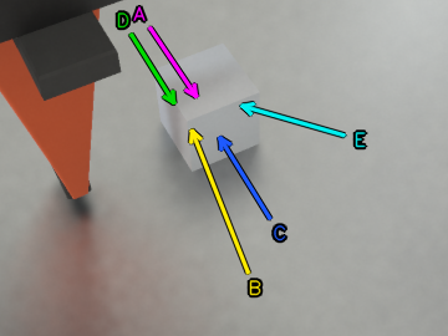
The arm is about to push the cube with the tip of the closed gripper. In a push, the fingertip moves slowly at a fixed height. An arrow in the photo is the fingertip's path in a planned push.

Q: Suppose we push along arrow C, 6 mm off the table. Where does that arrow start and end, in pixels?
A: From [269, 218] to [220, 138]

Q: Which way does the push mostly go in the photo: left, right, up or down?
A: up

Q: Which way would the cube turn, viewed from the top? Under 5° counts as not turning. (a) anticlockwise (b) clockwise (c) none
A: c
